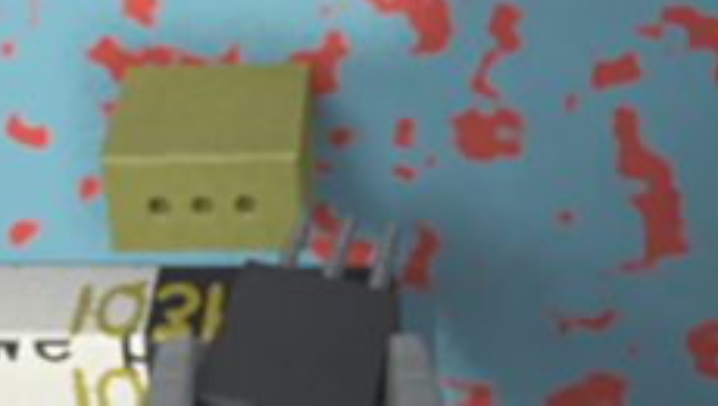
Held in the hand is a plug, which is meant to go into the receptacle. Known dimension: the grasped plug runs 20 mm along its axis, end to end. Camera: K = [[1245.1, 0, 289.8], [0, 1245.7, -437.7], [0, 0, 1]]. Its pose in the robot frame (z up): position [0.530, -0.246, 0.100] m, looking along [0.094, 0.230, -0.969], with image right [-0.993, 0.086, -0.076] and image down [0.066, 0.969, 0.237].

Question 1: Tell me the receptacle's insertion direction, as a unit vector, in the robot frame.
[0.00, 0.00, -1.00]
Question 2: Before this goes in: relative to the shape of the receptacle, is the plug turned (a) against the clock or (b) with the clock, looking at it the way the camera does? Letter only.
b
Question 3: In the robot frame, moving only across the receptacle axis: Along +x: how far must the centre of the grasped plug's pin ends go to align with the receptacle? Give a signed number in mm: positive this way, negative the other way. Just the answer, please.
11.7
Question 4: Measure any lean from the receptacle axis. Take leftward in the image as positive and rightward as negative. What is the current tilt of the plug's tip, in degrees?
-12°
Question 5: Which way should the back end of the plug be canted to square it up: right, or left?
It should be canted right.
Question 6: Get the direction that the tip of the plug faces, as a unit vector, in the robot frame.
[-0.20, 0.06, -0.98]
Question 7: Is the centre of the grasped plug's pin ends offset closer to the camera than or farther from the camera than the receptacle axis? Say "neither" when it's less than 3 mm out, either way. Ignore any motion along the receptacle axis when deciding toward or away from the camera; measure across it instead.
neither
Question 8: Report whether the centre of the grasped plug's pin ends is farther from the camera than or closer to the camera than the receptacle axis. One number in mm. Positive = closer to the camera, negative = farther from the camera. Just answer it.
1.3
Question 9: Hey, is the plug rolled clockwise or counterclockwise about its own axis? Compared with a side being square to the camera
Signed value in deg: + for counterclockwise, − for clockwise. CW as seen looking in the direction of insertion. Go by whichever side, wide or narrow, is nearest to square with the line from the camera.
15
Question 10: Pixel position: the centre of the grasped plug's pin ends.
(349,224)
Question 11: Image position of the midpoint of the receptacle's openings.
(202,207)
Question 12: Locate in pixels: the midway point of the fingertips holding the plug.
(292,365)
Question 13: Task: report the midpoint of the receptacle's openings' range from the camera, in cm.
11.2 cm
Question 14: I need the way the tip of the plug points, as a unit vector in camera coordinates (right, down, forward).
[0.28, -0.19, 0.94]
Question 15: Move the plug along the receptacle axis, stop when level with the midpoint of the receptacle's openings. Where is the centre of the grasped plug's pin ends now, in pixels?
(349,214)
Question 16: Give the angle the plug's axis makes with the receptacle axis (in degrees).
12 deg
